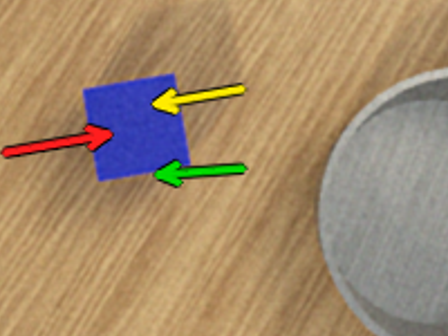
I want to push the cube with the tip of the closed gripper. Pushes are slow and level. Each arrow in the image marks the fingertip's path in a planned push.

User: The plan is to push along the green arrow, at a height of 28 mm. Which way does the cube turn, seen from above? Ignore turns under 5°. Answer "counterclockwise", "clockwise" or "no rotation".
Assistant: clockwise

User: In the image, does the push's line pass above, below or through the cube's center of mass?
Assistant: Below it

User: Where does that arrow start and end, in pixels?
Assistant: From (242, 168) to (159, 174)
